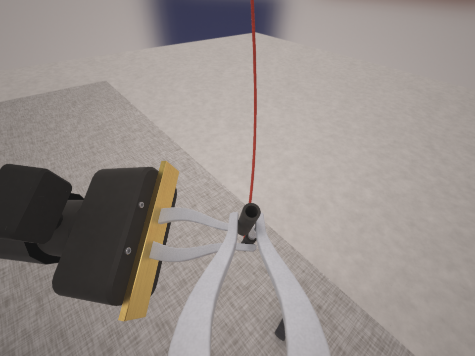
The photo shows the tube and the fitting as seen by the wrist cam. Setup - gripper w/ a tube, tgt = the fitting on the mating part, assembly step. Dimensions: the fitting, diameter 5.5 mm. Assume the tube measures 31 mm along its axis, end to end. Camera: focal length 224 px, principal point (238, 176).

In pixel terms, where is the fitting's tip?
(256, 229)
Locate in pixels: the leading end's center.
(243, 228)
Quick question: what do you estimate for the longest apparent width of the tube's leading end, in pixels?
15
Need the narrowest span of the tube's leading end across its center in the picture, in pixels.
14
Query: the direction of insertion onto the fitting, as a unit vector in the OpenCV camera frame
[-0.08, 0.43, 0.90]
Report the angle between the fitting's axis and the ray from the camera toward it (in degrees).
15.3
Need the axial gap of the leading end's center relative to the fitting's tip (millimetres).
0.3
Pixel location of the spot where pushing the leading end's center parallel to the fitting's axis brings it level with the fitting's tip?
(242, 228)
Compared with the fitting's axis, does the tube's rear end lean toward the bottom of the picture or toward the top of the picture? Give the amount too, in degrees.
1.7° up
